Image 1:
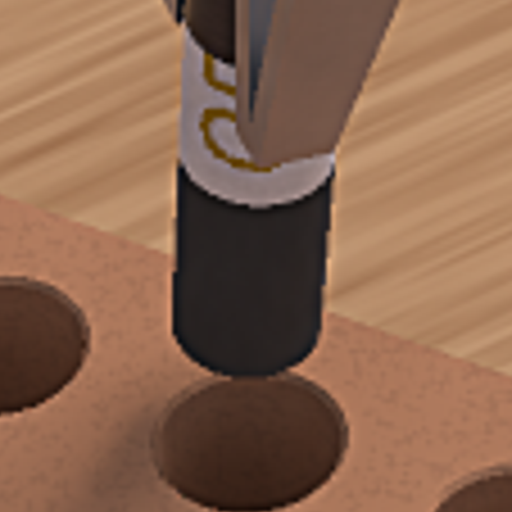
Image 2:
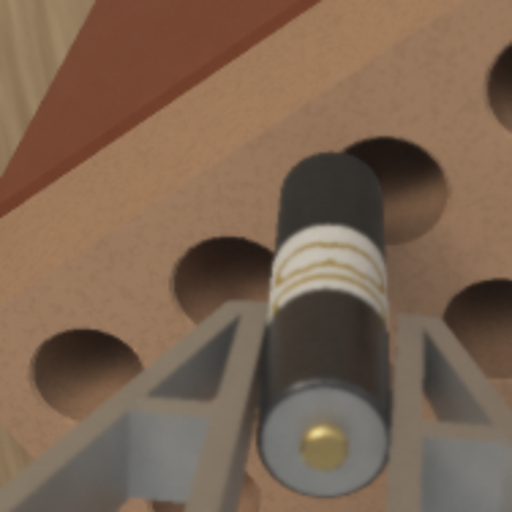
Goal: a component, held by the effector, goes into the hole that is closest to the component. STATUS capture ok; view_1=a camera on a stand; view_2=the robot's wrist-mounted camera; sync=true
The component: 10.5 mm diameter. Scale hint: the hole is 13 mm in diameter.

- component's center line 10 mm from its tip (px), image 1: (252, 225)
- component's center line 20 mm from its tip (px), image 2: (328, 291)
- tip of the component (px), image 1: (245, 326)
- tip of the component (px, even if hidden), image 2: (331, 197)
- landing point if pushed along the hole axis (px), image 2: (334, 172)
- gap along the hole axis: 5 mm
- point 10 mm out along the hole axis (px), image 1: (240, 340)

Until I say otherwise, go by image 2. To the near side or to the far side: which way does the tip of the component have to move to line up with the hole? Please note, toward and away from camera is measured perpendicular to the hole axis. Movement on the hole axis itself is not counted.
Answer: far side
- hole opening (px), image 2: (385, 194)
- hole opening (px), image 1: (249, 440)

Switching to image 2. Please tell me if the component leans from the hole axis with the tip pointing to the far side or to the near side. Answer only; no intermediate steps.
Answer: far side

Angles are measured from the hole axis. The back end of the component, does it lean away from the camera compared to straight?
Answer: No
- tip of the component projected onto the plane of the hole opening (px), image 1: (250, 378)

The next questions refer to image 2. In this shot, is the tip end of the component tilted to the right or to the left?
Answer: It's tilted to the left.
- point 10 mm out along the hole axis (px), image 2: (381, 244)

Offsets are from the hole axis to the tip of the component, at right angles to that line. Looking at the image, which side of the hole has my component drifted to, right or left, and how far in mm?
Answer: Left, 6 mm

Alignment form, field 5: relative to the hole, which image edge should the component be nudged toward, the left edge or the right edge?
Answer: Right edge
